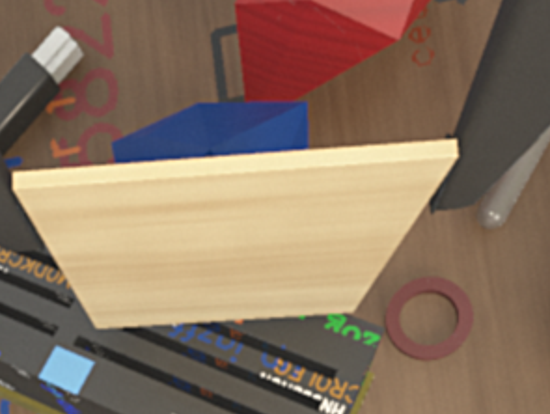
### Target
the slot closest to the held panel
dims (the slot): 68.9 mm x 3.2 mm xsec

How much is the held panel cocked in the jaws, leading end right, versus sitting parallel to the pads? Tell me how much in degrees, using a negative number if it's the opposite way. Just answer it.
-3

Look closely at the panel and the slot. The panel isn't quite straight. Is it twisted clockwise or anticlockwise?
anticlockwise
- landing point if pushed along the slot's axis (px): [223, 321]

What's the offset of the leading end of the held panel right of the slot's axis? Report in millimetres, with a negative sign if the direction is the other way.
2.3

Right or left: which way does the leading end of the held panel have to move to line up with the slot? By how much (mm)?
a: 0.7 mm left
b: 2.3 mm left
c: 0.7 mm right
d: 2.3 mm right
b
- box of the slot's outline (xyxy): [103, 278, 337, 379]

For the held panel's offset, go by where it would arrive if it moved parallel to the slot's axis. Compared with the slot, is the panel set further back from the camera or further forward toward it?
Further back
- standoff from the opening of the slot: 3.5 mm
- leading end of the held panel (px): [223, 315]
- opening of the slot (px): [216, 327]
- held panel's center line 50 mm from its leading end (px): [227, 242]

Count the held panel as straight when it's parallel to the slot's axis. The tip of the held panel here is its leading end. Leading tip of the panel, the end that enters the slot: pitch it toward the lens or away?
Toward the lens

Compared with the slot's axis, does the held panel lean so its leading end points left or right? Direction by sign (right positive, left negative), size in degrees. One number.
-3
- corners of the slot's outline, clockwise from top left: [108, 278], [337, 369], [332, 379], [103, 288]
